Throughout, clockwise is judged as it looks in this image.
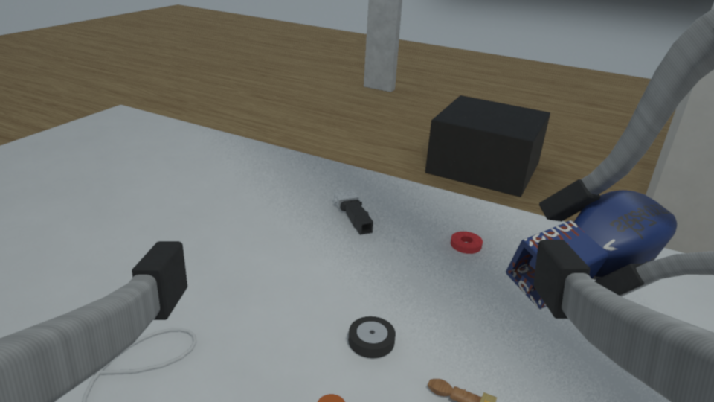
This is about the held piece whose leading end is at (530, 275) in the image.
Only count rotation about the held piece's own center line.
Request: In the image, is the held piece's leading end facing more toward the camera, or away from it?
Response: Toward
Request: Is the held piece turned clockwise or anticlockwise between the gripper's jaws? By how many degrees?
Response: Anticlockwise, 19°
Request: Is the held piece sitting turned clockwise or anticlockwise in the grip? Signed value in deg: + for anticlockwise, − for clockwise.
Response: 19
